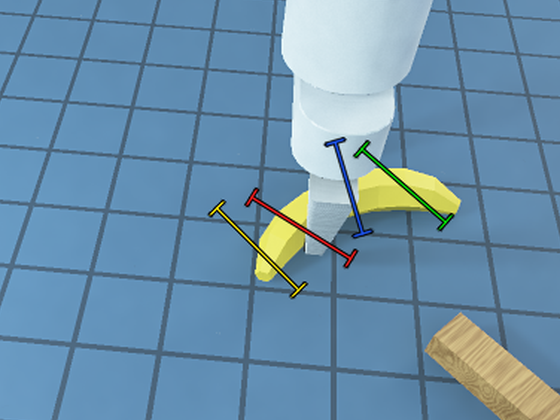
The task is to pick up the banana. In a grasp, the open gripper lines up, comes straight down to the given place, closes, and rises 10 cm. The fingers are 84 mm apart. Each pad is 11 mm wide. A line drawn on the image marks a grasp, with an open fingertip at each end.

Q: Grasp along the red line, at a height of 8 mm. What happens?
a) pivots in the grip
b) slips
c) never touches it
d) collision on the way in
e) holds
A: e
